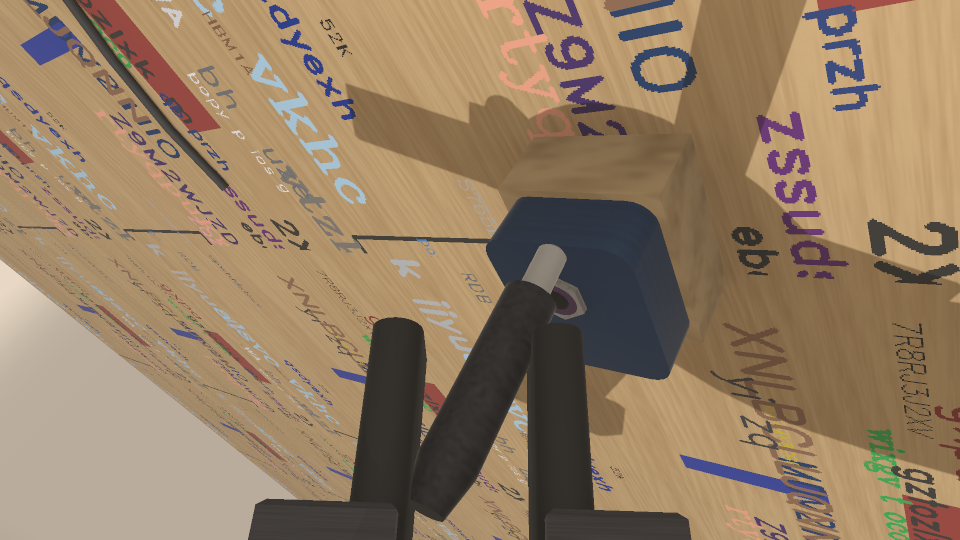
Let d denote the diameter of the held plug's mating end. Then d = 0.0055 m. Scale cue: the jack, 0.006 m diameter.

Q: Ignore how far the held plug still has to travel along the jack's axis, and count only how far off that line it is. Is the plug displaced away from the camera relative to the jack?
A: No
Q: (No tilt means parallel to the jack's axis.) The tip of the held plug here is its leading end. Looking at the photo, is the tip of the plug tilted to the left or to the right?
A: To the left.
